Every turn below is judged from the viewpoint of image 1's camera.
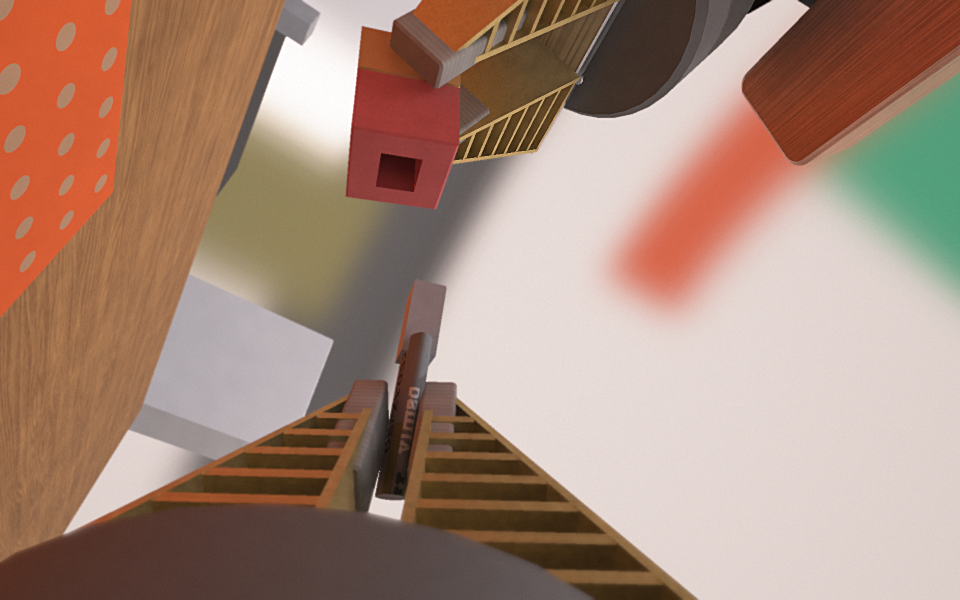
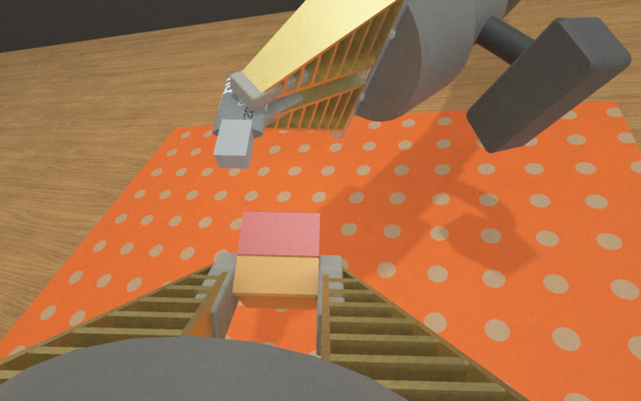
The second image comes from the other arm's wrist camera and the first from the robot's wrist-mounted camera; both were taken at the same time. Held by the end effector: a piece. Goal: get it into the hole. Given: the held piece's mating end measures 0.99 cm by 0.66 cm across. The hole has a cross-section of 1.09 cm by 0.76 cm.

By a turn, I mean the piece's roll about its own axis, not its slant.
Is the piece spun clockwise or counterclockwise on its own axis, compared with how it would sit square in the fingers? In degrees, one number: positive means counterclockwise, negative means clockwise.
-14.3
